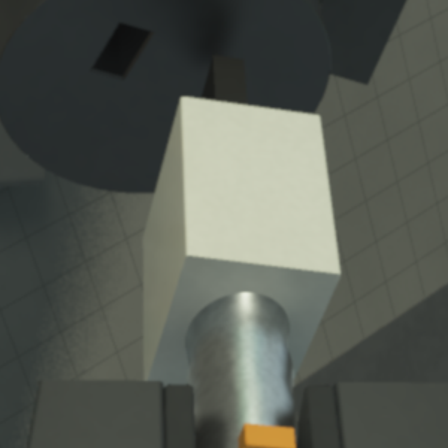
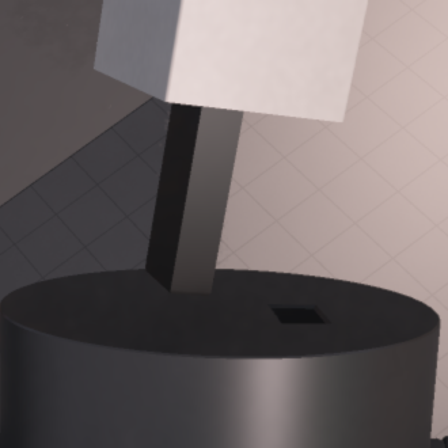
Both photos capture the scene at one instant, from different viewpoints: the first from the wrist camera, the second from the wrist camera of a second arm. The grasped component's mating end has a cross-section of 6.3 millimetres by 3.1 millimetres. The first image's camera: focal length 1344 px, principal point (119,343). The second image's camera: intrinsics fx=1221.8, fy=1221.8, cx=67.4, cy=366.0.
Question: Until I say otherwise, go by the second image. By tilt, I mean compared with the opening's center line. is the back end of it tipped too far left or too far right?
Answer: right

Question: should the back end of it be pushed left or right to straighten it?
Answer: left

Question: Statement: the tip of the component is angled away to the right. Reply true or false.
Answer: false

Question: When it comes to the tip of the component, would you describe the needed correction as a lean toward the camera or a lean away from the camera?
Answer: Toward

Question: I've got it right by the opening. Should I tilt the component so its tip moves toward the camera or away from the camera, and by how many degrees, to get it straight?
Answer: Tip toward the camera, 3°

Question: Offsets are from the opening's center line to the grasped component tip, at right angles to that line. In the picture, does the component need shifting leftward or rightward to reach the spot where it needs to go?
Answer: It needs shifting rightward.

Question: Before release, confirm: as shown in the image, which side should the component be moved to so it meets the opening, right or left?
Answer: Right

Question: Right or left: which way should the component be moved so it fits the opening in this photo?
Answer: right

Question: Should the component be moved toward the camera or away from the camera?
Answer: away from the camera

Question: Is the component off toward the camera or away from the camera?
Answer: toward the camera
